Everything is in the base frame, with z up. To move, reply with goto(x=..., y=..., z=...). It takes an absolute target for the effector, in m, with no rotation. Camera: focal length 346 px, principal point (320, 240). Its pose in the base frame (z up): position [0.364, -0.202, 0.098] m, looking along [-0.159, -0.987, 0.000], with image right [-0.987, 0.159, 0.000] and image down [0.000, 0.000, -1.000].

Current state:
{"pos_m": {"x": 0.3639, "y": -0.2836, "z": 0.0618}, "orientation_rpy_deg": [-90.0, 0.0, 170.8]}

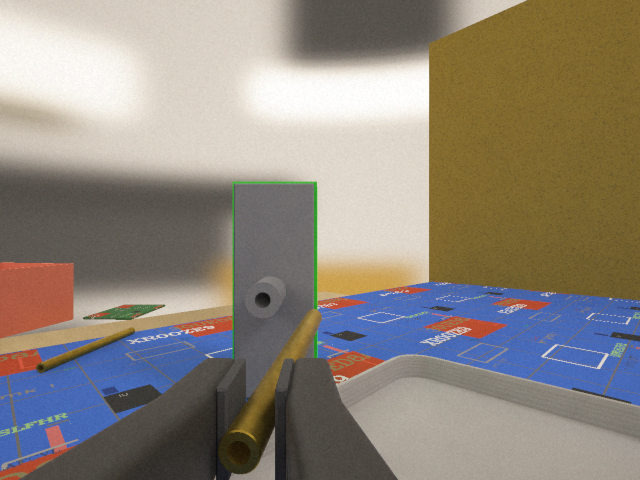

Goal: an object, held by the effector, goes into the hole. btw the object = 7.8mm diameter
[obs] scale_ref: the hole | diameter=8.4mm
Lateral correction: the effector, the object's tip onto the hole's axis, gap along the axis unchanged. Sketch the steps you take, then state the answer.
Now at {"x": 0.3639, "y": -0.2836, "z": 0.0618}
Move by {"x": 0.0268, "y": -0.0043, "z": 0.0052}
x: 0.3639 + 0.0268 = 0.3907
y: -0.2836 - 0.0043 = -0.2879
z: 0.0618 + 0.0052 = 0.0670
So: goto(x=0.3907, y=-0.2879, z=0.0670)

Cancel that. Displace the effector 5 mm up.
goto(x=0.3639, y=-0.2836, z=0.0668)

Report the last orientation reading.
[-90.0, 0.0, 170.8]
